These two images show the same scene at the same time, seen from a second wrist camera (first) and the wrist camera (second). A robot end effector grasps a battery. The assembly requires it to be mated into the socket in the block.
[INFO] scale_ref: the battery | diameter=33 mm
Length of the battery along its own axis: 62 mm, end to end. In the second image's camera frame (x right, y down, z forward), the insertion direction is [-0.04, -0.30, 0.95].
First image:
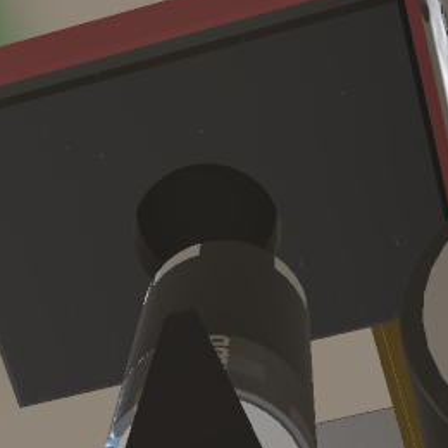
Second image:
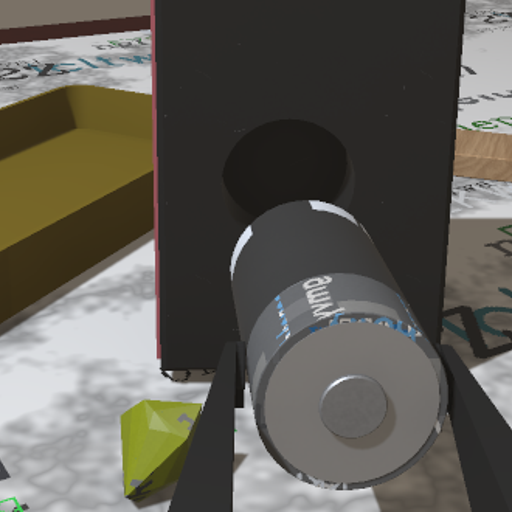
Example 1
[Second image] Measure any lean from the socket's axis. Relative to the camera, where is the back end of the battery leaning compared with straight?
Toward the camera
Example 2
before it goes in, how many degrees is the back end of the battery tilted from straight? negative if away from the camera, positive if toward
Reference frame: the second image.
+3°
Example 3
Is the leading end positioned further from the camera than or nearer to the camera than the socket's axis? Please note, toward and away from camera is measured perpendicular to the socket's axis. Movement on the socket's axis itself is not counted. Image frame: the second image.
Further
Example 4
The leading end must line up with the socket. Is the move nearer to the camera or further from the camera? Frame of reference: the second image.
Nearer
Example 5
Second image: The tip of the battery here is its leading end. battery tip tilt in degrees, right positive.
-3
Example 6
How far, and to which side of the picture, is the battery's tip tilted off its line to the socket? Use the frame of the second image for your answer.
3° to the left
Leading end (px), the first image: [225, 316]
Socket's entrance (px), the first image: [206, 234]
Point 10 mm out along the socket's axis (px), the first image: [207, 250]
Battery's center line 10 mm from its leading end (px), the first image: [223, 338]
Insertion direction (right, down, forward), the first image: [0.06, -0.33, 0.94]
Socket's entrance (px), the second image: [288, 183]
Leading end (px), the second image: [303, 270]
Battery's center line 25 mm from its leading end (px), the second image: [320, 316]
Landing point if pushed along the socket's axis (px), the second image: [288, 195]
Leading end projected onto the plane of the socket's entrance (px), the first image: [221, 230]
